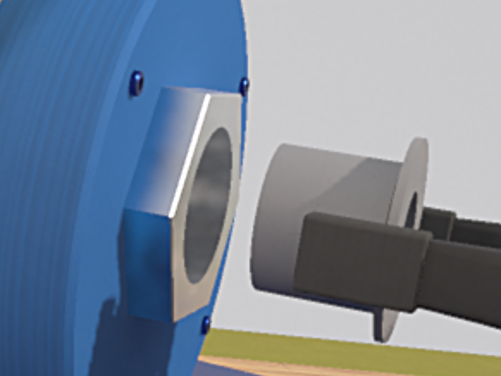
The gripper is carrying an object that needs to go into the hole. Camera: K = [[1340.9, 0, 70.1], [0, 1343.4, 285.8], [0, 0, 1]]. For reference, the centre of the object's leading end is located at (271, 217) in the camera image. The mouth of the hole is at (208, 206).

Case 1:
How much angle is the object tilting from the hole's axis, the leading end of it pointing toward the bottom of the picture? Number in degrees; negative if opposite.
0
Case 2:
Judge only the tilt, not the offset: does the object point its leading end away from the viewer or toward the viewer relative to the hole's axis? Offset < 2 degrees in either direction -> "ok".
ok
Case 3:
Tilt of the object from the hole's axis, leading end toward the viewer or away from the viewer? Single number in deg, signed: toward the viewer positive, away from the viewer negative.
0
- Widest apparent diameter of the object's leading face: 149 px
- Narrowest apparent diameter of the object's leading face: 30 px
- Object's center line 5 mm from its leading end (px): (293, 221)
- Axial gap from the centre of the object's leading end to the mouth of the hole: 13.9 mm
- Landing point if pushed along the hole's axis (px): (209, 206)
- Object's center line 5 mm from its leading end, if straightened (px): (293, 221)
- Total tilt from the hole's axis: 0 degrees
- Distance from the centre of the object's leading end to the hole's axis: 0.7 mm
